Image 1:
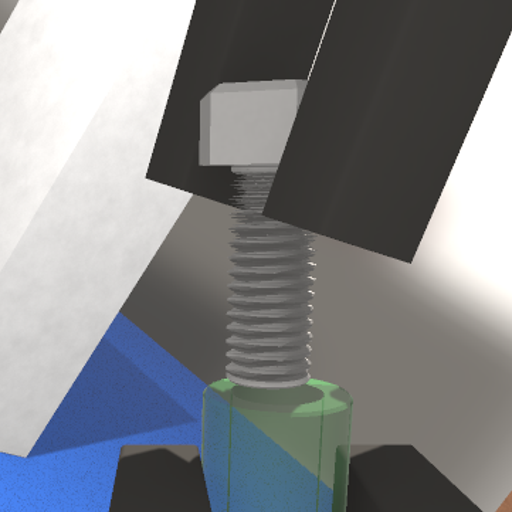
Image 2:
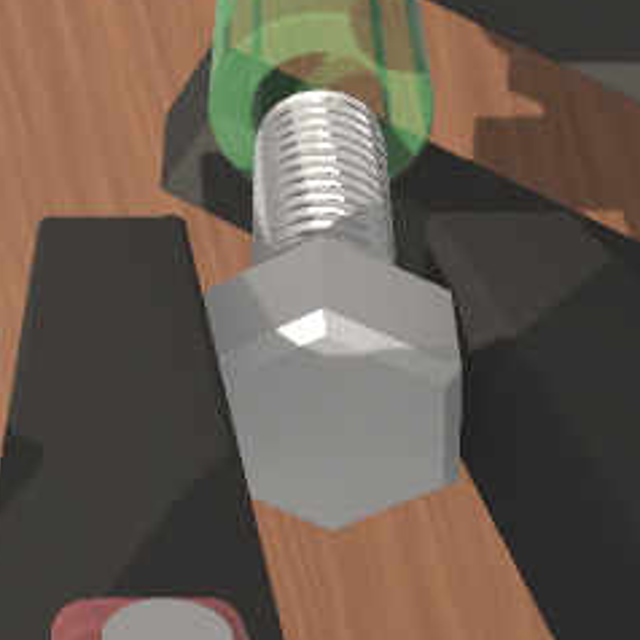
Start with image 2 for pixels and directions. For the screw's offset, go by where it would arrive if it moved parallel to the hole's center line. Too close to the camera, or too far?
Too far.
